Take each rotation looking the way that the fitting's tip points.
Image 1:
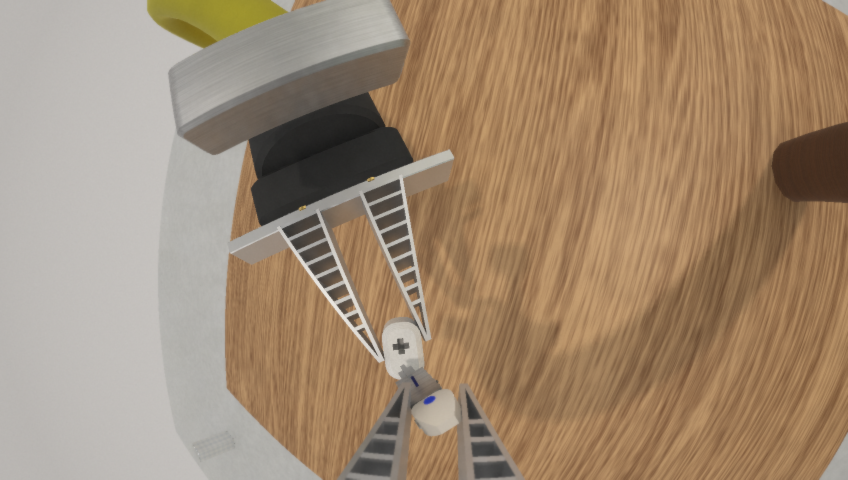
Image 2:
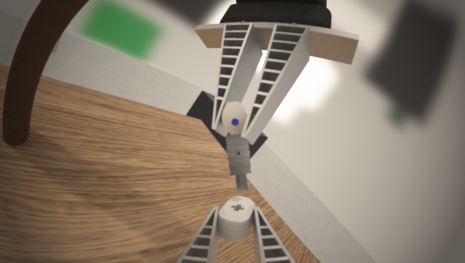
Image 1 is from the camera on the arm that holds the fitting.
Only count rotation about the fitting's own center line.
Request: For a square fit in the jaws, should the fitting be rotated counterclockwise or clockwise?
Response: Clockwise
